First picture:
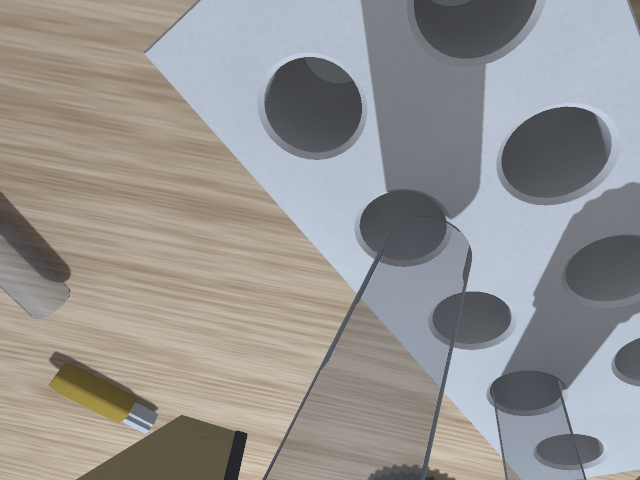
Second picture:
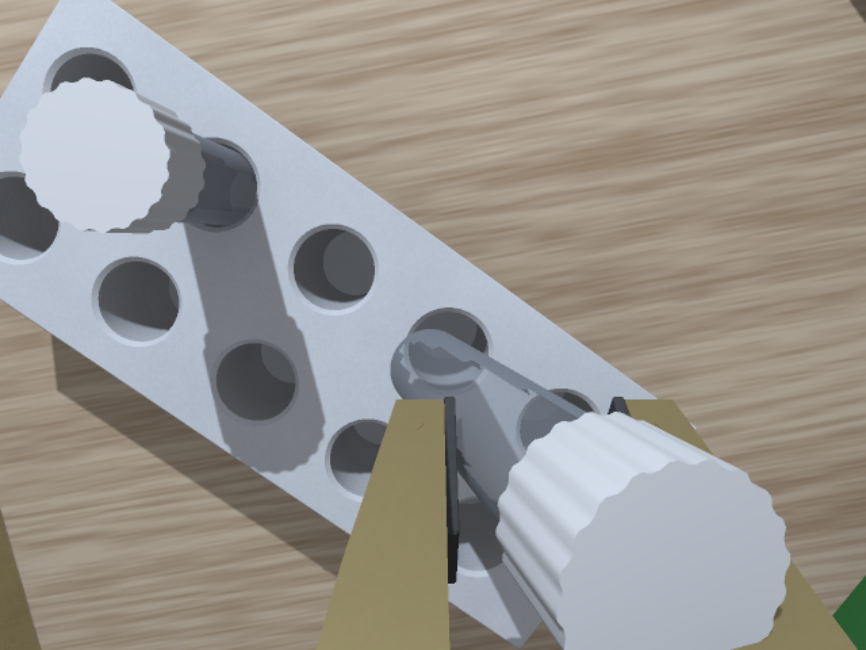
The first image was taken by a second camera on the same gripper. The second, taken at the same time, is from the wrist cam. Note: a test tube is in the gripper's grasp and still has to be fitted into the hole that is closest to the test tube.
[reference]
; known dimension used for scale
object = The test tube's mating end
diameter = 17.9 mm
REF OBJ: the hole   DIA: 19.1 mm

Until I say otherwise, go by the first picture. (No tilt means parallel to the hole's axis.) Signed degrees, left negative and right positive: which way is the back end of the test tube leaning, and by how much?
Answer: -12.3°
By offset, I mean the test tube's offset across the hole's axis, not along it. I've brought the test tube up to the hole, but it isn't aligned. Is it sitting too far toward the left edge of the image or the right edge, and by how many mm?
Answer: The right edge, 5.2 mm
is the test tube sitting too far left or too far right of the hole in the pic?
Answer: too far right
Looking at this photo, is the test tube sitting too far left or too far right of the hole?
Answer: It's sitting too far right.
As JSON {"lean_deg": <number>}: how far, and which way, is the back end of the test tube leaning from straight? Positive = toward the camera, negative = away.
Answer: {"lean_deg": 5.8}
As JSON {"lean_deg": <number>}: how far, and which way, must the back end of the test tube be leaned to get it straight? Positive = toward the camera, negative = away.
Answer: {"lean_deg": -5.8}
